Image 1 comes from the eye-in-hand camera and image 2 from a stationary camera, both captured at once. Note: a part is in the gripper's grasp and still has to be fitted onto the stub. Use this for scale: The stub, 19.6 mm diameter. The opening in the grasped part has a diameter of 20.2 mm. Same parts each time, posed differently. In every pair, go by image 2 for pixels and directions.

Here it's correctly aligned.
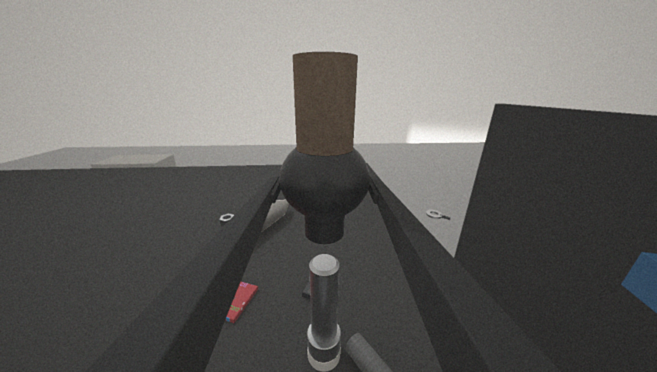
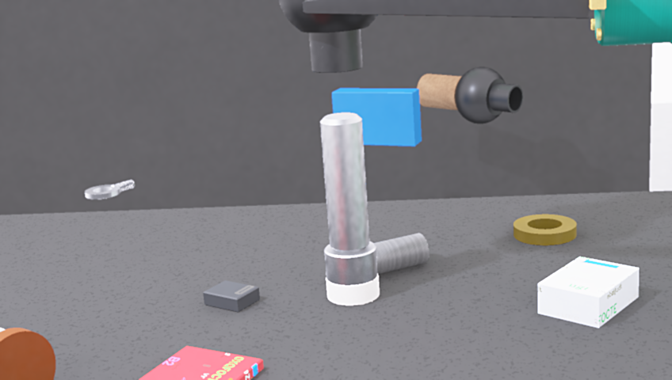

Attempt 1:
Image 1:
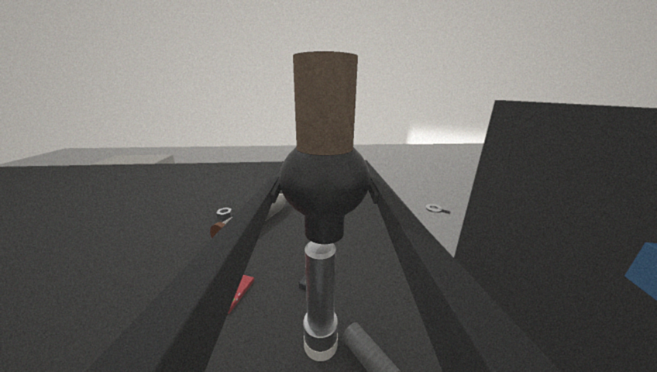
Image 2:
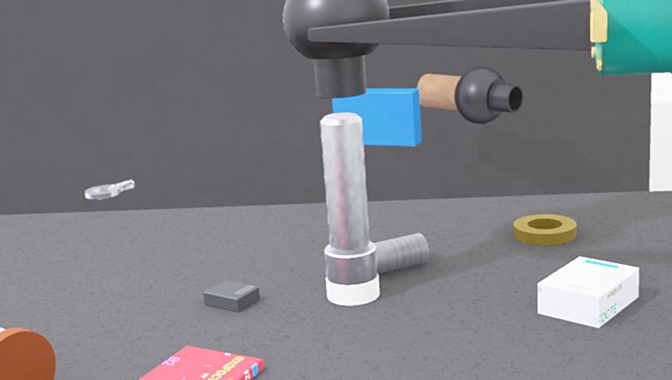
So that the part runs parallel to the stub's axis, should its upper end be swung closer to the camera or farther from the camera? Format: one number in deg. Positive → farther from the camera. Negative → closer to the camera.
-0.1
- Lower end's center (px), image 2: (341, 93)
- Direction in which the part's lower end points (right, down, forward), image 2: [0.07, 0.96, 0.28]

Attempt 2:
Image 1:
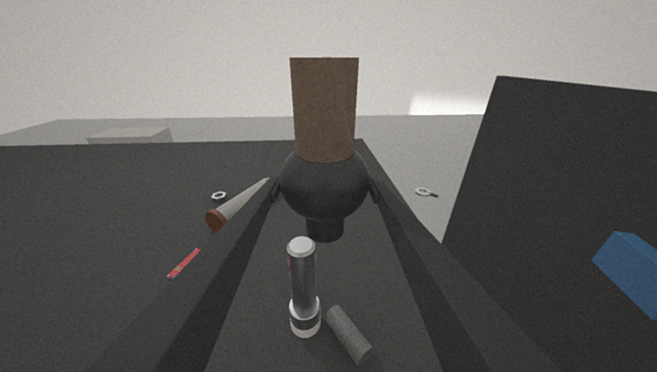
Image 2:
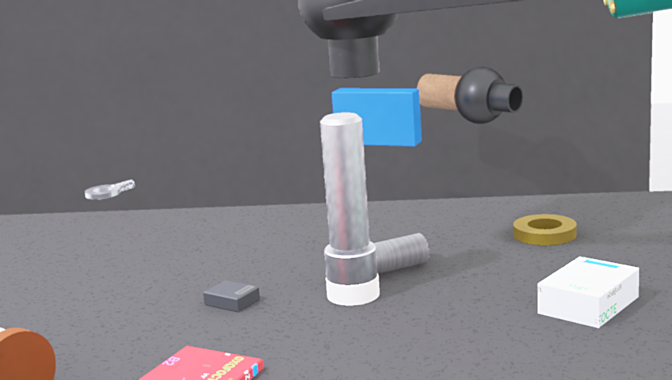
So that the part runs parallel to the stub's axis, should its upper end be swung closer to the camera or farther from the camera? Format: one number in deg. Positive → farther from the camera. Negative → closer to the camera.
0.4
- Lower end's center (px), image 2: (355, 73)
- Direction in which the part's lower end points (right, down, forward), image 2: [0.07, 0.95, 0.29]

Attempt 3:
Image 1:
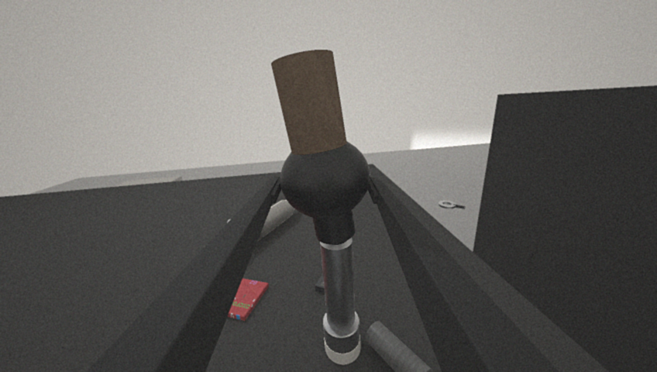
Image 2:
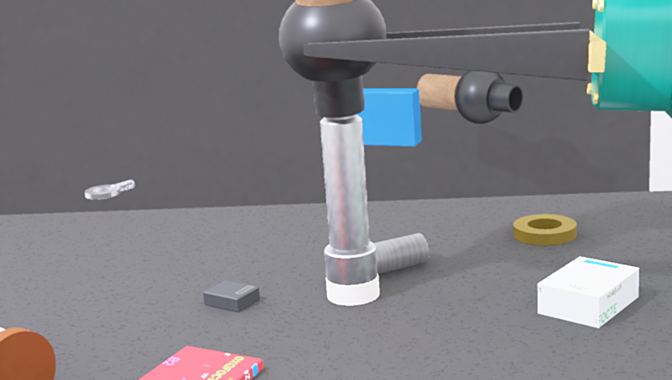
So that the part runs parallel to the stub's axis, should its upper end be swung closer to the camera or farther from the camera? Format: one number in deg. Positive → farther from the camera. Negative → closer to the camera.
6.3
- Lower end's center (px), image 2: (340, 110)
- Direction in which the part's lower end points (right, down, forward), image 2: [0.10, 0.92, 0.38]

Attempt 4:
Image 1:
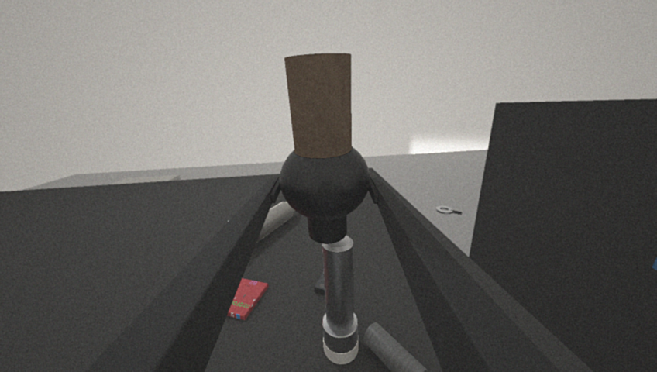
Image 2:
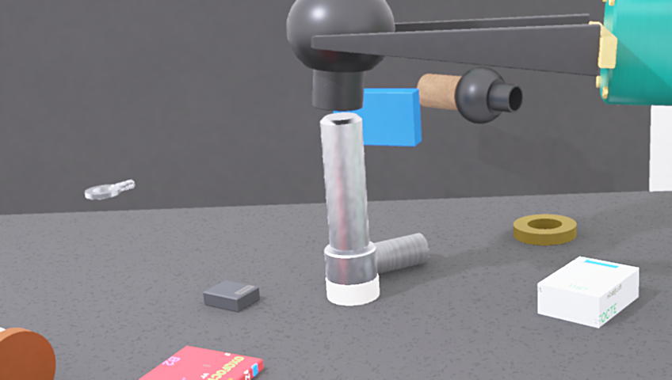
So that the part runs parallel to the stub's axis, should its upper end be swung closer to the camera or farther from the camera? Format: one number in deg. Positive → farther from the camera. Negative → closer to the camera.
1.7
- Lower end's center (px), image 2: (337, 105)
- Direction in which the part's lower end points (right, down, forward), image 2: [-0.04, 0.95, 0.31]

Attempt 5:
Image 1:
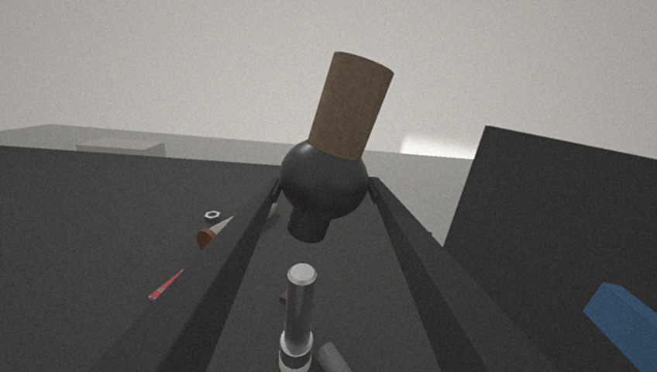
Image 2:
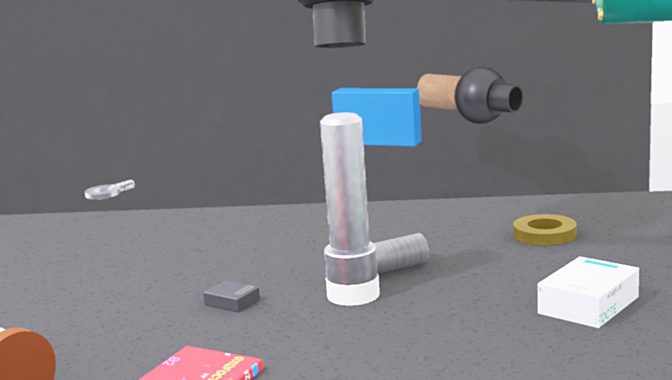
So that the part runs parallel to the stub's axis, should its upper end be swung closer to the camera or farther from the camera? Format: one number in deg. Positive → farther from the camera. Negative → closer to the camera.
-12.4
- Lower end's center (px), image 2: (340, 45)
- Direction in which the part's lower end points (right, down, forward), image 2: [0.05, 1.00, 0.07]
